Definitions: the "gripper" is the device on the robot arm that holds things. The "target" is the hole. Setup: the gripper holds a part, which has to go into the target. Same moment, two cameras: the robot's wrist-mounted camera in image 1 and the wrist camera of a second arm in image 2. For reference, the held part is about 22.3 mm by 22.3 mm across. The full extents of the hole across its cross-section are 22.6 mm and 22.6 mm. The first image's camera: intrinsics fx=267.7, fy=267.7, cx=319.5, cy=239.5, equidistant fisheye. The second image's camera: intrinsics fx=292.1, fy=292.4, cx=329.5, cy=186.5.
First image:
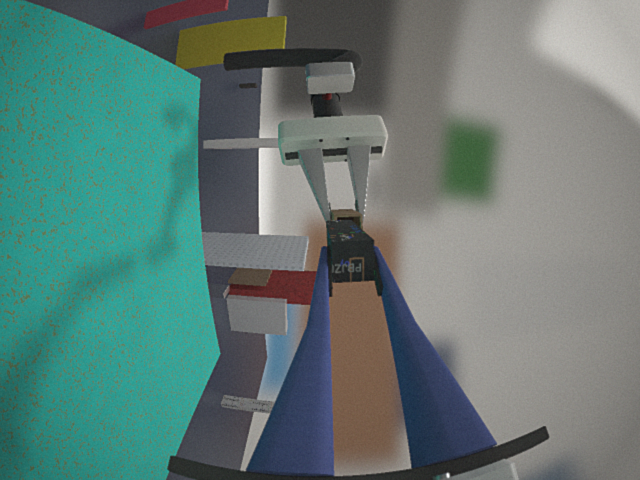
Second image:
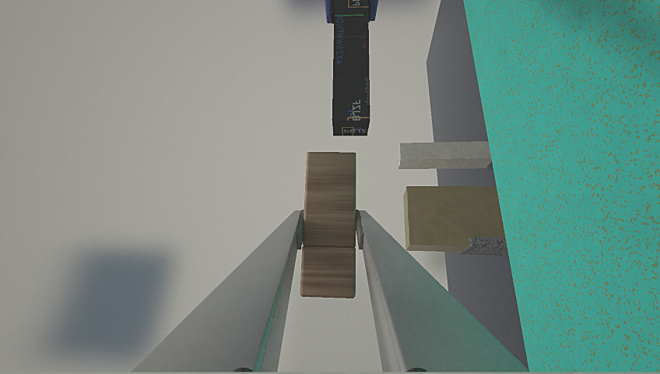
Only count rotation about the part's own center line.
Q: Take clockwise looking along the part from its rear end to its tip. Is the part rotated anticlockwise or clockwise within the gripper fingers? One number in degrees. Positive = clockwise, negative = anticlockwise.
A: -2
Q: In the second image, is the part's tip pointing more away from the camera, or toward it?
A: Toward
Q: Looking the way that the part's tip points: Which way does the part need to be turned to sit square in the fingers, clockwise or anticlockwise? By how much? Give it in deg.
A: Clockwise, 2°
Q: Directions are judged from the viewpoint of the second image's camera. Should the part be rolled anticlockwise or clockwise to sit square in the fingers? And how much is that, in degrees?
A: Anticlockwise, 2°
